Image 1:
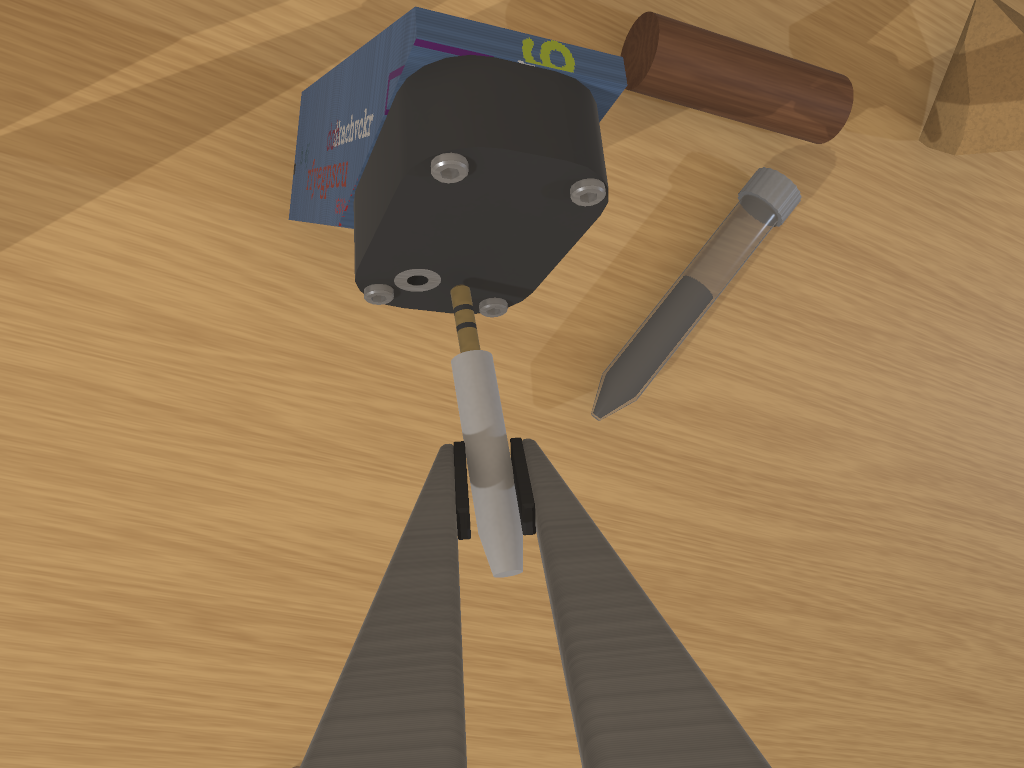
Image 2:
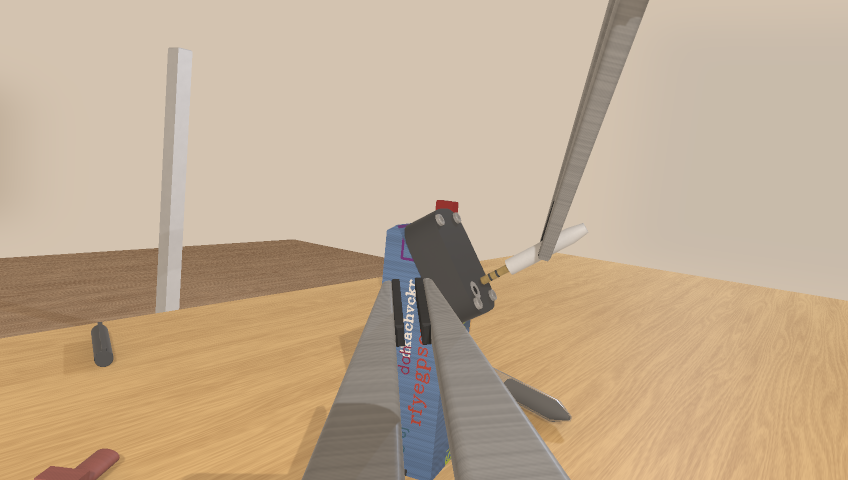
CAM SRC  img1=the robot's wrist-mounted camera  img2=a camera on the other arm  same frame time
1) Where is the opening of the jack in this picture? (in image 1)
(417, 280)
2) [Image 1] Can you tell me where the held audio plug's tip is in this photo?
(459, 288)
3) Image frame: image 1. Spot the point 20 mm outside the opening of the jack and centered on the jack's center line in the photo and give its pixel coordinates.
(422, 385)
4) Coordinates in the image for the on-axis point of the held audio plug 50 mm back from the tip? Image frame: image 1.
(507, 567)
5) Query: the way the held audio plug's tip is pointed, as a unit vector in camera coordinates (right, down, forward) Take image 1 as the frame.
[-0.17, -0.91, 0.38]
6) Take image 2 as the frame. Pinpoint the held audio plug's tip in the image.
(481, 281)
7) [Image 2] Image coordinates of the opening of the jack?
(475, 290)
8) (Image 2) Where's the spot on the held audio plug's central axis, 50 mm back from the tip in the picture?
(583, 228)
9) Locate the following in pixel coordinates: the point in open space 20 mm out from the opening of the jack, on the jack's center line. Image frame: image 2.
(515, 271)
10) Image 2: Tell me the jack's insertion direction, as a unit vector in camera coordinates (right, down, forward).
[-0.83, 0.42, 0.38]
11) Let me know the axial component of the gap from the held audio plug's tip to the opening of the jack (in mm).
2 mm
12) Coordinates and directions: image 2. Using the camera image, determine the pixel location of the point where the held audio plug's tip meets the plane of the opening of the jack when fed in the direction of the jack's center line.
(478, 283)
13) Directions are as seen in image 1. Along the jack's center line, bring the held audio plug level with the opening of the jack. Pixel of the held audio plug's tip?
(459, 279)
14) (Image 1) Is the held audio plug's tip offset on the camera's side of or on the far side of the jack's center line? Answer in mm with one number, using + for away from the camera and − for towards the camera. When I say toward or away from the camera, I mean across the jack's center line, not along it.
0
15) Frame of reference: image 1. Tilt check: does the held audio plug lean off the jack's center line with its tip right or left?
Left
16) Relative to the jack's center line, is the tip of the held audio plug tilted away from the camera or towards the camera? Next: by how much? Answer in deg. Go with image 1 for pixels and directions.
Away, 1 deg
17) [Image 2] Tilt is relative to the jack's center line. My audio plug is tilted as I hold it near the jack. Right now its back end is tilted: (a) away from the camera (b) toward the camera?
a
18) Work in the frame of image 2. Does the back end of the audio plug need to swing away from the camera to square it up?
No
